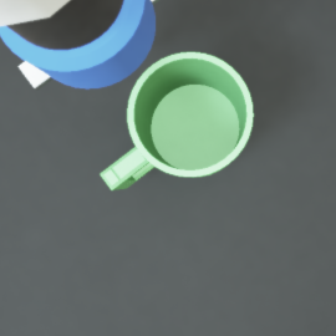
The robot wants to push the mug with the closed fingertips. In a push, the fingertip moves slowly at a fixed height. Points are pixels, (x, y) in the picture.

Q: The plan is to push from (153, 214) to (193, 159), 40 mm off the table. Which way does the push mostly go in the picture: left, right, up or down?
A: up

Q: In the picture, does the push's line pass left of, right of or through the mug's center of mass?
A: Right of it

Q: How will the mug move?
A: It slides, and turns counterclockwise by about 25° (seen from above).
